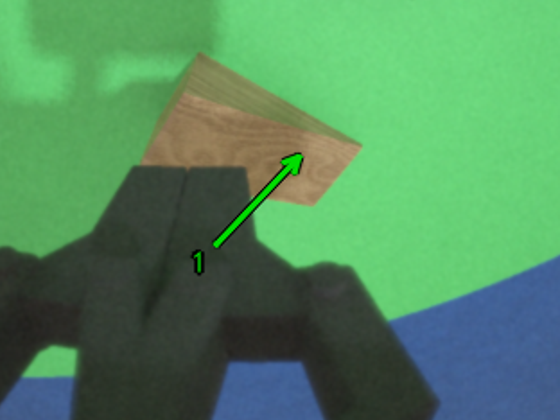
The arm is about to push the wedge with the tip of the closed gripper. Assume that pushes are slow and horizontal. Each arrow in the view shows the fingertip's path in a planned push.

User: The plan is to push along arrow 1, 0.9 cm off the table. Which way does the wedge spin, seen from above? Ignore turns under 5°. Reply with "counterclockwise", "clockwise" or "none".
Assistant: counterclockwise
